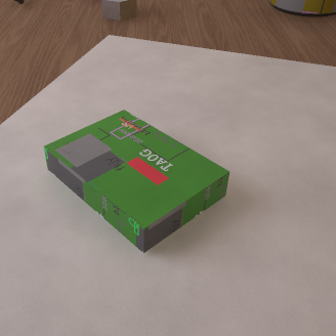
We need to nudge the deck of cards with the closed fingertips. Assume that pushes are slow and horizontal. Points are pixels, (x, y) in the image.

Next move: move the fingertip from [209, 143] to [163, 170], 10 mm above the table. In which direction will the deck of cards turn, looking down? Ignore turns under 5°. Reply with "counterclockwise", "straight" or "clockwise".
clockwise

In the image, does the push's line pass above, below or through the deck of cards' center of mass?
Below it

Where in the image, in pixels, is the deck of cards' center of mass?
[132, 170]

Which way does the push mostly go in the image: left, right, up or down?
left
